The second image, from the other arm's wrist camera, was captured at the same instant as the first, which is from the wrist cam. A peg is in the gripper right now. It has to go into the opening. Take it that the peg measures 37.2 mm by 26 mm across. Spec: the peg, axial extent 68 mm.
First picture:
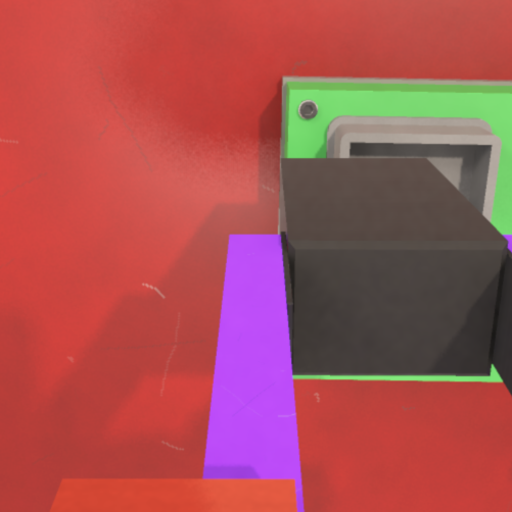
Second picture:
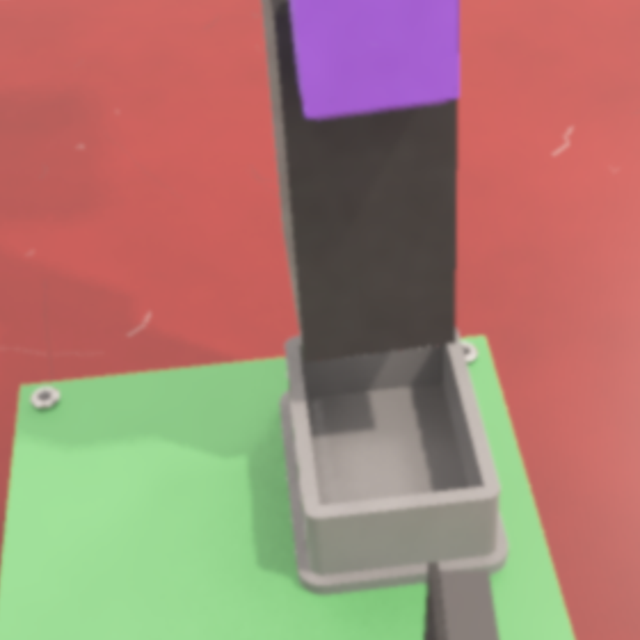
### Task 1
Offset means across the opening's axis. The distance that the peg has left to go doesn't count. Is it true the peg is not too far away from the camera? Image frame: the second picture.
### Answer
No
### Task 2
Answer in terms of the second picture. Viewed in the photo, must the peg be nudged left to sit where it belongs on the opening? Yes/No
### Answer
No
